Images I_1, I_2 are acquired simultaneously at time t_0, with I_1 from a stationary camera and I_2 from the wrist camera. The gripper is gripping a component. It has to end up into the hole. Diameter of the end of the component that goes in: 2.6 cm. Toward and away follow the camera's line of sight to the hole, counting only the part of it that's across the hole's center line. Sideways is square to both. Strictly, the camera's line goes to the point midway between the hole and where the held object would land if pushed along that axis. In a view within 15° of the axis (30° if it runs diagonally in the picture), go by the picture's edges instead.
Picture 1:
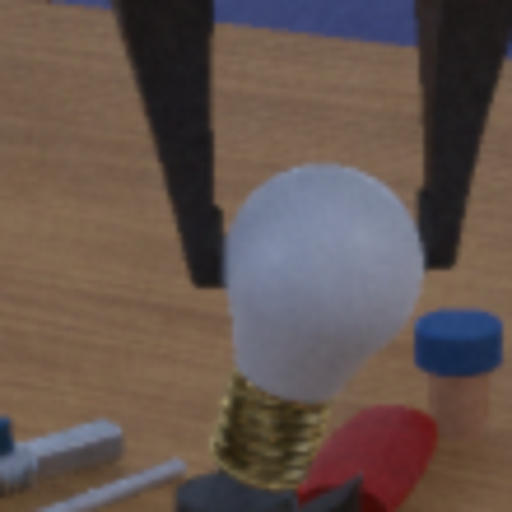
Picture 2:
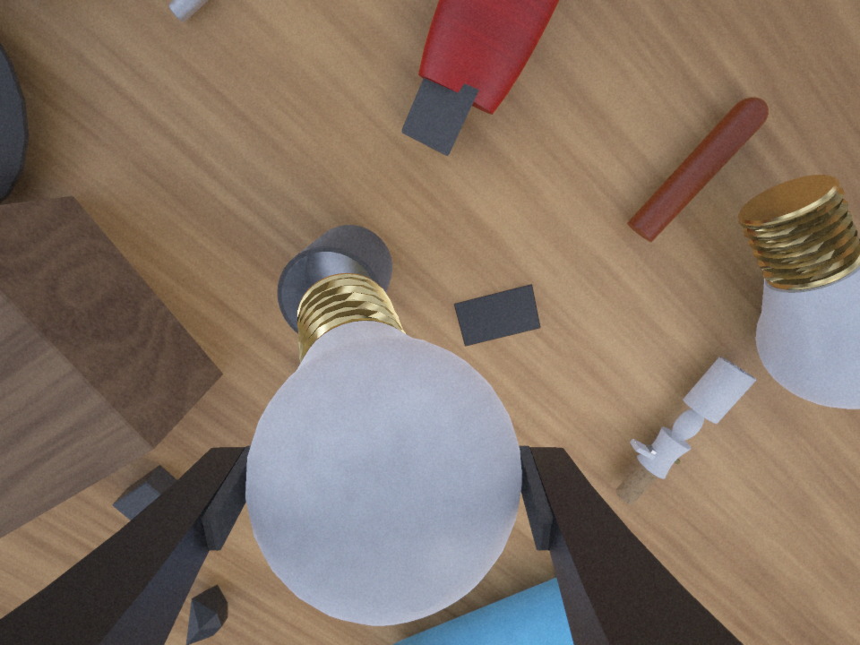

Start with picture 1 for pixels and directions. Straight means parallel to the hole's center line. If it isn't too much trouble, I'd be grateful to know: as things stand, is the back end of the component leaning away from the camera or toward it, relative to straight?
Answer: Toward
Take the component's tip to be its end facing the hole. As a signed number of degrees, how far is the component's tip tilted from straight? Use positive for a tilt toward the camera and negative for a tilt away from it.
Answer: -9°
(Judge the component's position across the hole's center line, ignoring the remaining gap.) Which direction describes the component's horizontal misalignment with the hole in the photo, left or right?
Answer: Right
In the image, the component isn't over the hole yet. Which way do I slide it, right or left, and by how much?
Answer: Left, 5.7 mm
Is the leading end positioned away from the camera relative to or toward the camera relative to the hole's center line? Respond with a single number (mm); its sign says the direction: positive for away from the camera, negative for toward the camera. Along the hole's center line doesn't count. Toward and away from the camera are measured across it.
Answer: -1.0
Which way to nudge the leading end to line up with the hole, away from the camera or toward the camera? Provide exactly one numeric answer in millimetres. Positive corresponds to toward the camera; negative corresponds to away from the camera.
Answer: -1.0
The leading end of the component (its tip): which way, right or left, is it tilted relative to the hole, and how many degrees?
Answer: Left, 18°
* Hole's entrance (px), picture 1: (235, 491)
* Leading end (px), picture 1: (257, 463)
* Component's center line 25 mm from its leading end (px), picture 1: (286, 376)
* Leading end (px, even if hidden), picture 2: (344, 313)
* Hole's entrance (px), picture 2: (329, 298)
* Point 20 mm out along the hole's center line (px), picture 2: (313, 323)
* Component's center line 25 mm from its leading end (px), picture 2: (359, 367)
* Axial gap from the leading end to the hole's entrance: 7.5 mm
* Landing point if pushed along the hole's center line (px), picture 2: (348, 304)
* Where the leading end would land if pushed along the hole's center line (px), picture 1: (258, 492)
